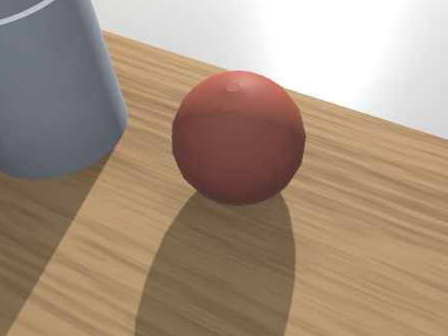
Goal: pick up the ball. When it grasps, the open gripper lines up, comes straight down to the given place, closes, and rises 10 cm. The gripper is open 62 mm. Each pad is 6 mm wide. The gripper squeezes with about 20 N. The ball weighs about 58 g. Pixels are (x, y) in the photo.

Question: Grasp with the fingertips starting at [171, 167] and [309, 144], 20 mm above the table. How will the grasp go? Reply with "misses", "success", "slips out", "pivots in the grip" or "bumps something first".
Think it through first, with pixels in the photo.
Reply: Way in: clear.
The fingers overlap it by 37 mm from their tips.
Width at the pads: 56 mm
Once gripped, the pads press on it head-on.
Weight: about 58 g
Center of mass: [238, 139], 2 mm horizontally from the middle of where it's gripped
The pads can hold that.
Answer: success
